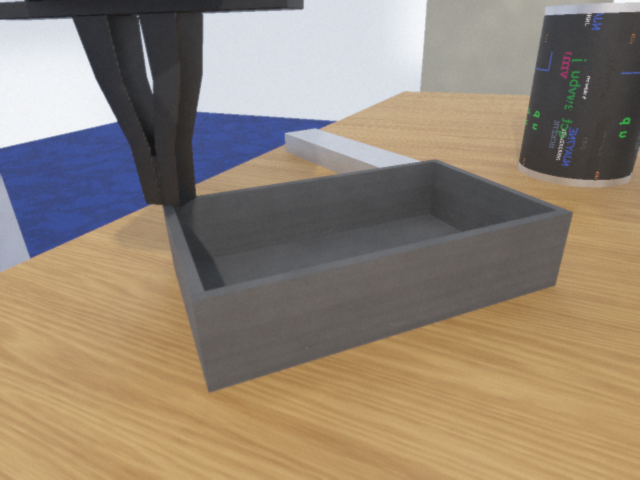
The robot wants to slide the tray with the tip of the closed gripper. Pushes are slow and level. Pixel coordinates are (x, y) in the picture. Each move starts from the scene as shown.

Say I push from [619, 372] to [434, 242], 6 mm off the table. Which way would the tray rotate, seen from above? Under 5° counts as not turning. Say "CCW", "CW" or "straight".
CCW

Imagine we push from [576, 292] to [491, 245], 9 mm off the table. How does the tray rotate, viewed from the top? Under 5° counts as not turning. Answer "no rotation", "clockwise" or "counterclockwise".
counterclockwise

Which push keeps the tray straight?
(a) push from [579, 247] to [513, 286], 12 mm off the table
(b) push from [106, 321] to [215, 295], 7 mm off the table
(b)

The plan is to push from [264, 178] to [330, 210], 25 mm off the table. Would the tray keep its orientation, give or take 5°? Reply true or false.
true
